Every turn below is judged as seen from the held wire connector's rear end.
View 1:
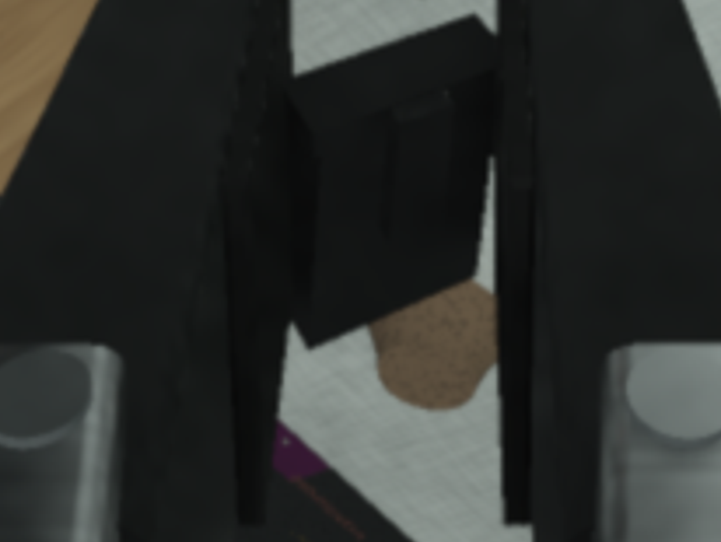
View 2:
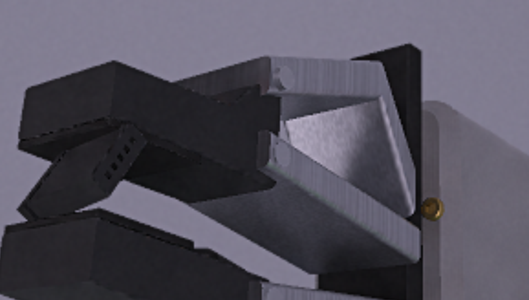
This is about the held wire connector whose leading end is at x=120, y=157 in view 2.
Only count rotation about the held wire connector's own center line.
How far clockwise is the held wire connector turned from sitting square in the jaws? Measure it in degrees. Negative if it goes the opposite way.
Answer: -31
